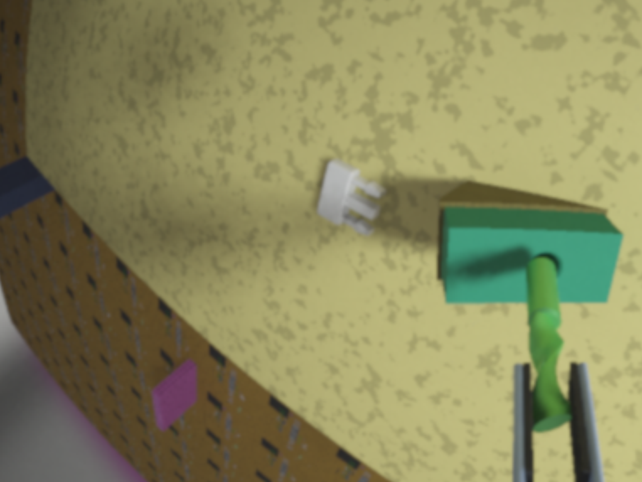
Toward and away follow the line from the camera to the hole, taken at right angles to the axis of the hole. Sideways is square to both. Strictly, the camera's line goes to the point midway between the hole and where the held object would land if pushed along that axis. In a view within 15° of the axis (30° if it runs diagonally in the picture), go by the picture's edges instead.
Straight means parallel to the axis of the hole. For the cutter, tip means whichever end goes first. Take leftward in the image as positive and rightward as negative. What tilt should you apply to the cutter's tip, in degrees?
11.8°
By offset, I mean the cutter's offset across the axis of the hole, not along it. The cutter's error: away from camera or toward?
Toward the camera.
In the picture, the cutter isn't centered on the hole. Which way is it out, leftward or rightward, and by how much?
Leftward, 1.8 mm
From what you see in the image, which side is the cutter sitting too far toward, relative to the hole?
The left
